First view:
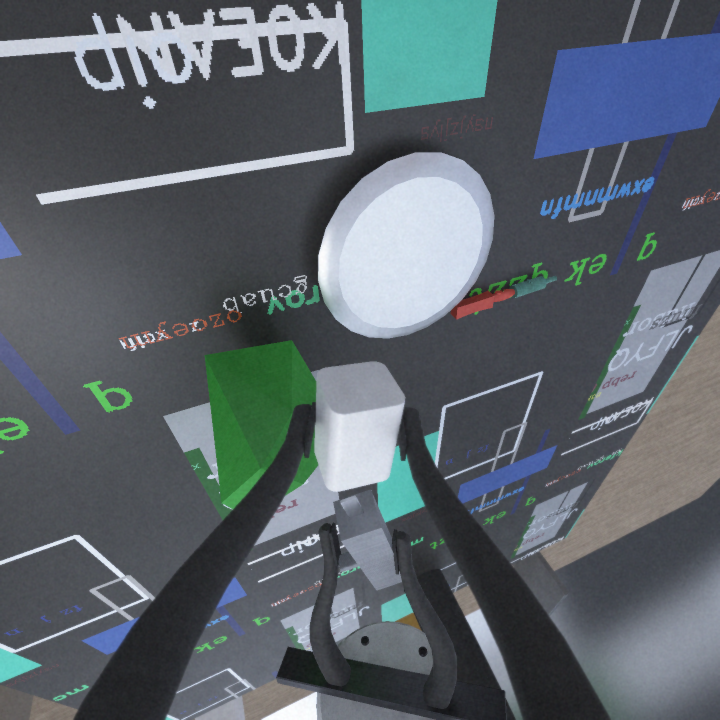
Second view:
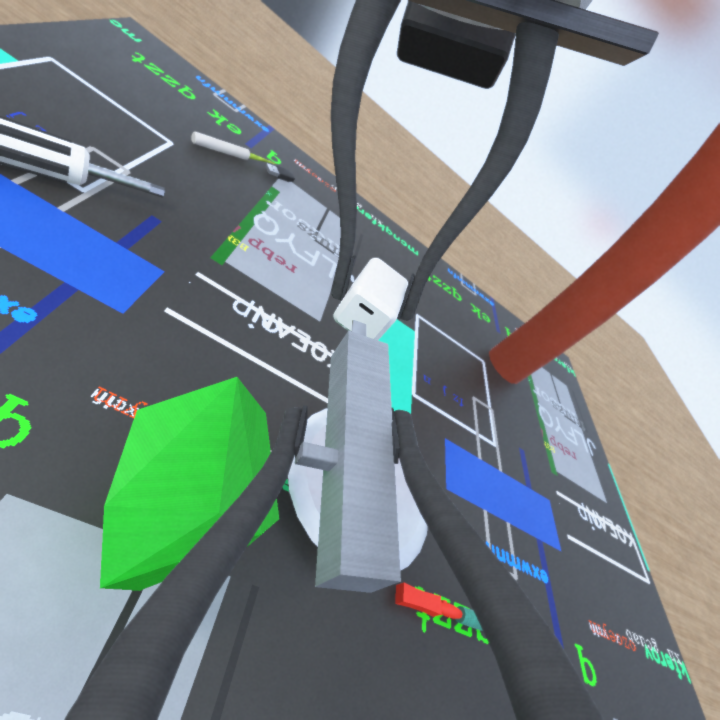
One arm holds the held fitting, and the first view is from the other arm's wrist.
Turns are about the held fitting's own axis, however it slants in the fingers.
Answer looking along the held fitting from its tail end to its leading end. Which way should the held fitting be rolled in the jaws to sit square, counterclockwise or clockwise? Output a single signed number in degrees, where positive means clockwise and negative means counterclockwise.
-24
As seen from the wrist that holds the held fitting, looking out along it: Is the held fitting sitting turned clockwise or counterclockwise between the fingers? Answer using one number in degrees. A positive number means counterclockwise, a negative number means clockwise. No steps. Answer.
-24
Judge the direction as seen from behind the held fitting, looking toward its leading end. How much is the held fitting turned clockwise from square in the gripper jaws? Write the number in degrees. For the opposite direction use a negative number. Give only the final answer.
+24
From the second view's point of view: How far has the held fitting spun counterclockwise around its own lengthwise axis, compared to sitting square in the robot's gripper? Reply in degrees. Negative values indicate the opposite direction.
-24
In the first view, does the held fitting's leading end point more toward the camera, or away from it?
toward
